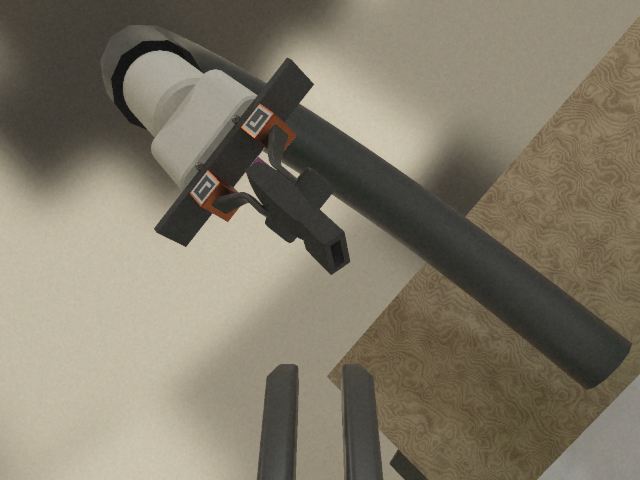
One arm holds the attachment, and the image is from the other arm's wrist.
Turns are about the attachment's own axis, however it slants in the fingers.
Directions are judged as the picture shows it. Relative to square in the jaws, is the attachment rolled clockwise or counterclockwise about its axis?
clockwise
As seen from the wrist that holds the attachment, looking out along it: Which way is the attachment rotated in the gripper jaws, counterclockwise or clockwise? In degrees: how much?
26.7° counterclockwise
